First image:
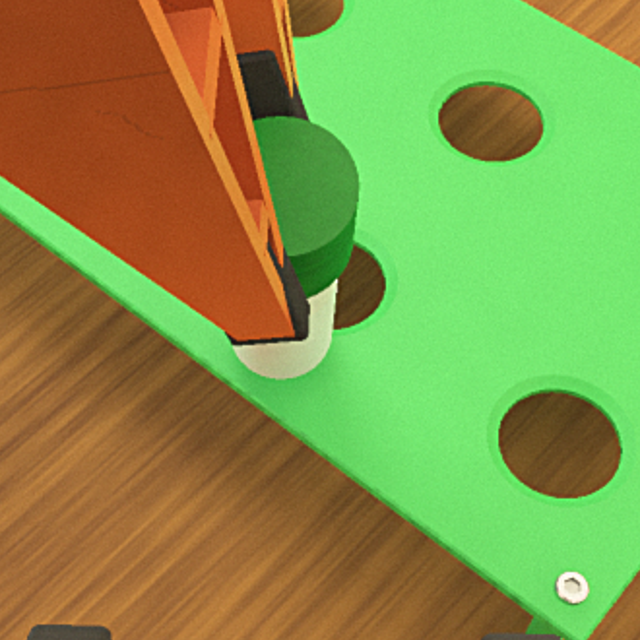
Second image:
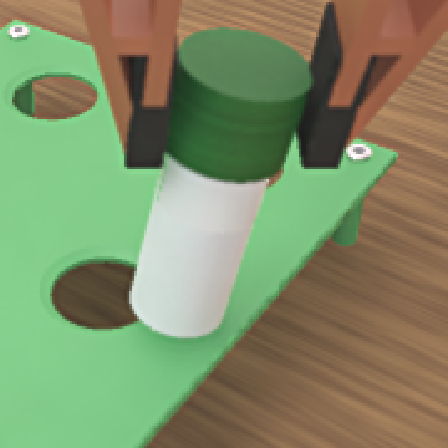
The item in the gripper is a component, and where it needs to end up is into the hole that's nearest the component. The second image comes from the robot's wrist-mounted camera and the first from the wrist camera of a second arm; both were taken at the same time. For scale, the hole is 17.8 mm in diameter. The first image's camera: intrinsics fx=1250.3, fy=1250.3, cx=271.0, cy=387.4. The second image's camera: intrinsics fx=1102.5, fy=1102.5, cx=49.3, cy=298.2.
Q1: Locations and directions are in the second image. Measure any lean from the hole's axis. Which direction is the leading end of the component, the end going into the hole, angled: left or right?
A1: left

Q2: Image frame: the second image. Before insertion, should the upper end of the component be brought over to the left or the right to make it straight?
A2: left

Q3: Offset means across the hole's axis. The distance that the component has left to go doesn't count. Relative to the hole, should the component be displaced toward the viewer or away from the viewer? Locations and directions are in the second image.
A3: Away from the viewer

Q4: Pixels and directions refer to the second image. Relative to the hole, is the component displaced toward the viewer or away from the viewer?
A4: Toward the viewer
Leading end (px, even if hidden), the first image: (281, 333)
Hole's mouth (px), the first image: (328, 277)
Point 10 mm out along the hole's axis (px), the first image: (331, 239)
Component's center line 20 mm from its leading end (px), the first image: (280, 277)
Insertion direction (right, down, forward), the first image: [0.00, 0.50, 0.87]
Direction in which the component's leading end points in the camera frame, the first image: [0.01, 0.34, 0.94]
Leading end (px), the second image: (175, 308)
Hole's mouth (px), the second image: (103, 287)
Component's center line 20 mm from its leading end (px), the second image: (203, 211)
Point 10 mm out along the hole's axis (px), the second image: (102, 241)
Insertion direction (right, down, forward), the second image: [0.05, 0.73, 0.68]
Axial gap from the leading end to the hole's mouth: 1 mm
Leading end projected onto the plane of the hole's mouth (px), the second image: (175, 314)
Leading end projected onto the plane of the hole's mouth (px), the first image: (280, 338)

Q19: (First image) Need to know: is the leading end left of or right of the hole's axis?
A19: Left
